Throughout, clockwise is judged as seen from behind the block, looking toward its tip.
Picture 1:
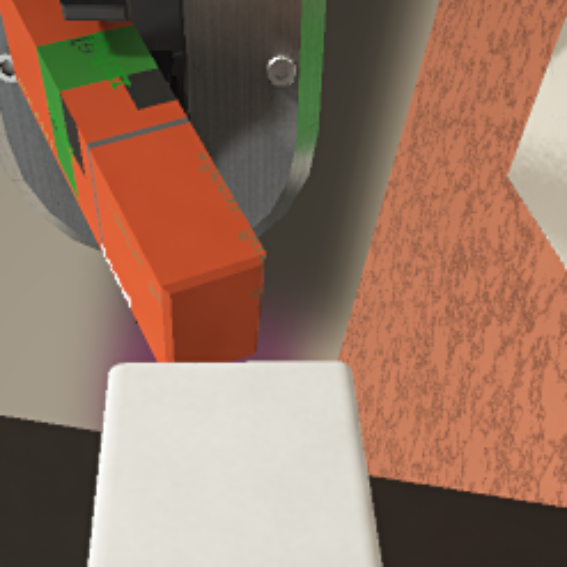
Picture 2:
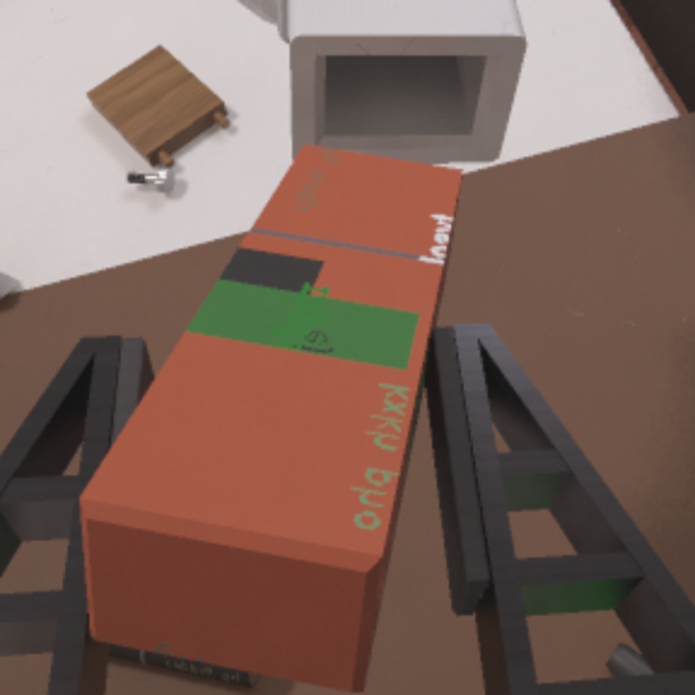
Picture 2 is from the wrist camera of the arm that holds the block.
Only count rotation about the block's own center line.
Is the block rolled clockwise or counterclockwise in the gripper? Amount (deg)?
clockwise, 3.9 deg
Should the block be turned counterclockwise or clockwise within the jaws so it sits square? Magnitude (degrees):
counterclockwise, 3.9 deg
